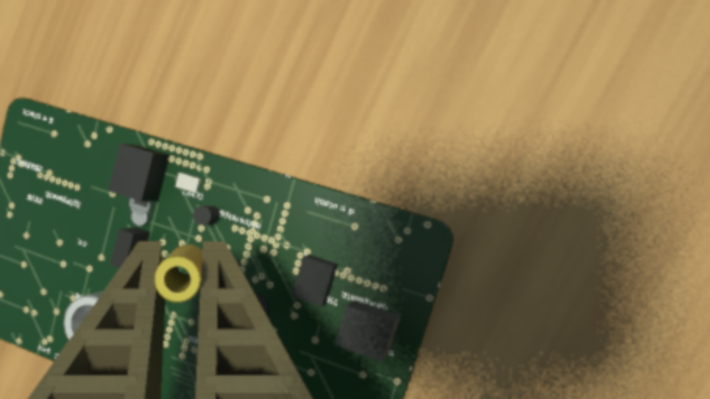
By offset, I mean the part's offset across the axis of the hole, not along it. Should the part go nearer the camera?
No
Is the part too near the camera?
Yes
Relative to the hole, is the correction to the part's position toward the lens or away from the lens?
Away from the lens
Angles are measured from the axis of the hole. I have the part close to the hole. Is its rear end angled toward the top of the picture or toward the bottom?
Bottom
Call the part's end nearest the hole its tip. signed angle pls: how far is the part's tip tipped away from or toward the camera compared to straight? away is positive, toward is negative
+19°
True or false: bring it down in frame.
True
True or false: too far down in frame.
False
